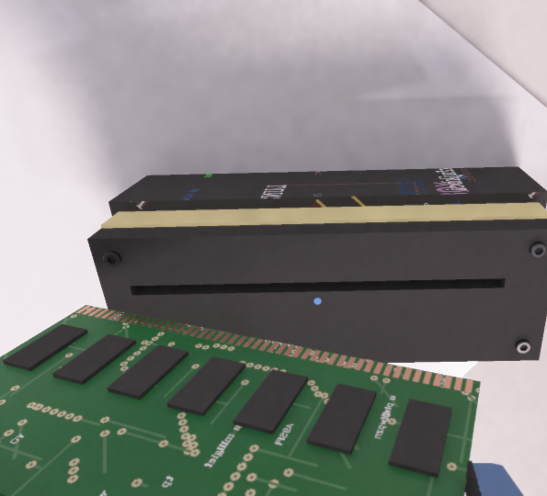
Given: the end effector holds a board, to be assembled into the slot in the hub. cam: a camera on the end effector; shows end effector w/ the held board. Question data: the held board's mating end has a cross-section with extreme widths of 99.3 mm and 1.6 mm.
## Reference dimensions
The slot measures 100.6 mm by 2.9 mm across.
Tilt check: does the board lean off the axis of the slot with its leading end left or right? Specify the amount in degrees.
Right, 18°
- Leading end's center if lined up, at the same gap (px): (308, 335)
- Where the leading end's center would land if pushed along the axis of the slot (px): (272, 291)

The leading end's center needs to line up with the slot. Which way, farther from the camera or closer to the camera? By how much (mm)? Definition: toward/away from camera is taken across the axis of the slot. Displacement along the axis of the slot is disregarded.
Closer, 4.5 mm

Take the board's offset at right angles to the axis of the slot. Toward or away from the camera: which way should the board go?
Toward the camera
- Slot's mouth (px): (316, 286)
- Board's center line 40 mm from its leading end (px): (123, 487)
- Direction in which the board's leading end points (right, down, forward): [0.32, -0.40, 0.86]
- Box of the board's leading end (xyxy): [94, 305, 467, 384]
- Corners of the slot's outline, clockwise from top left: (134, 285), (500, 278), (499, 288), (137, 295)
